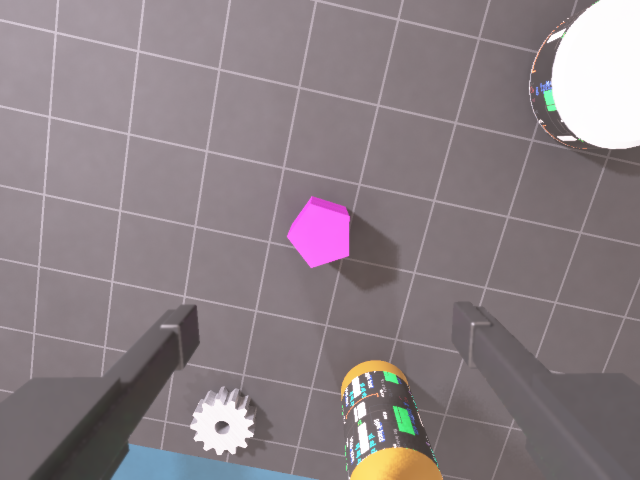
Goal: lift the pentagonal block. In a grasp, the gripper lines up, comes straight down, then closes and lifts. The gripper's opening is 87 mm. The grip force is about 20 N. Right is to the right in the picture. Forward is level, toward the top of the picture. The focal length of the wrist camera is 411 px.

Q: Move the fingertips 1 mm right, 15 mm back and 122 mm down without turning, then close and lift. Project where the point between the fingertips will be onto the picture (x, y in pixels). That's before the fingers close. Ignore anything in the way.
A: [326, 267]

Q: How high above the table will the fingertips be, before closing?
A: 26 mm

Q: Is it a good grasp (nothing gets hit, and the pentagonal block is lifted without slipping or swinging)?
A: No
